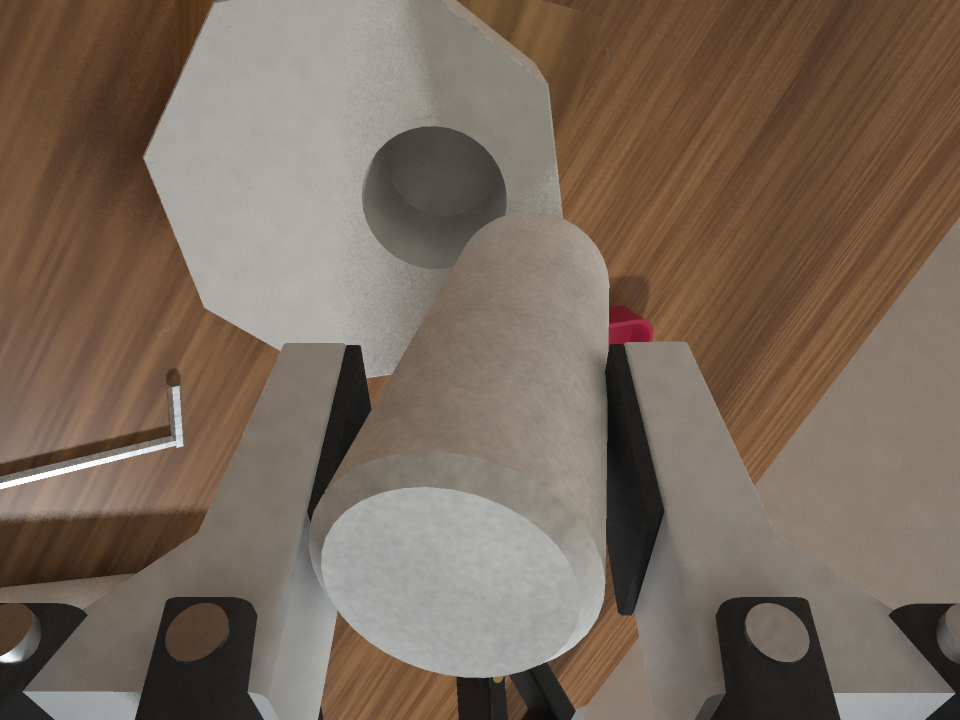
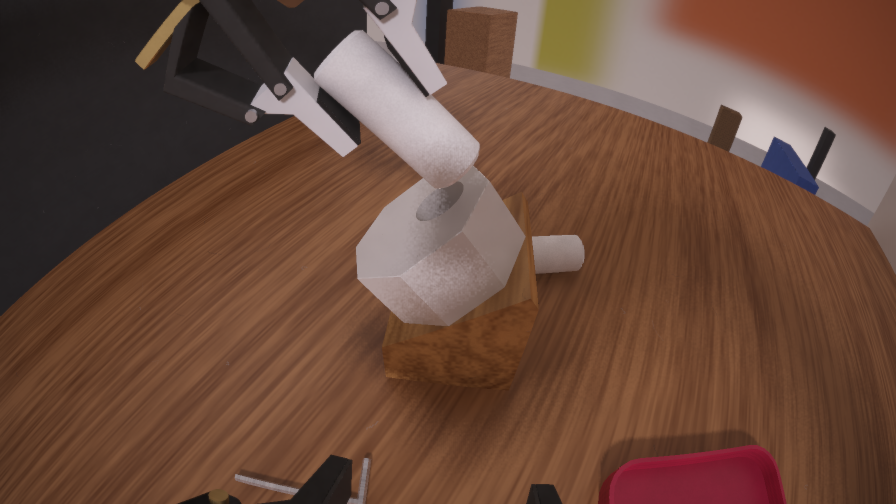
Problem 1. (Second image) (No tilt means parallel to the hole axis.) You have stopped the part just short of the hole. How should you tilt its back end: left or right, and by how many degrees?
Right, 9°
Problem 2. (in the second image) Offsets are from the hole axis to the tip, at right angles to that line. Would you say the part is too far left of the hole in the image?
No
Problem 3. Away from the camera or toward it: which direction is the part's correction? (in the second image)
Away from the camera.
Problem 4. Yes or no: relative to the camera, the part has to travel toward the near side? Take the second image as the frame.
No
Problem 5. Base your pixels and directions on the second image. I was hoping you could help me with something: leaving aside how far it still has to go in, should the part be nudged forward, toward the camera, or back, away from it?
back
